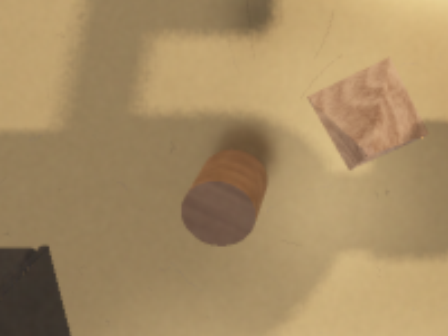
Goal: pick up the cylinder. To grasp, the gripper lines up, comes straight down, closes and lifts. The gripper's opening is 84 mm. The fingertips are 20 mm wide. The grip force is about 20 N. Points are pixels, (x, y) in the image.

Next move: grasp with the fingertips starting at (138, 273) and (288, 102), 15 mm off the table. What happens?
It's held firmly, and lifts cleanly.
